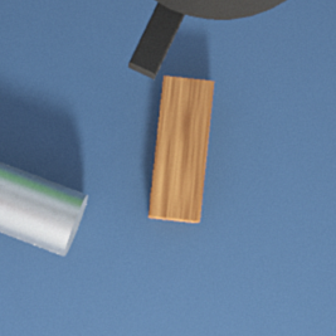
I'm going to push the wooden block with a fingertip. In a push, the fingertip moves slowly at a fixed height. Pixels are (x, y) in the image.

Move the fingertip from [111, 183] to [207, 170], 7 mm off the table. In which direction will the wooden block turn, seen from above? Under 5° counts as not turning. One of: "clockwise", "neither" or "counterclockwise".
counterclockwise
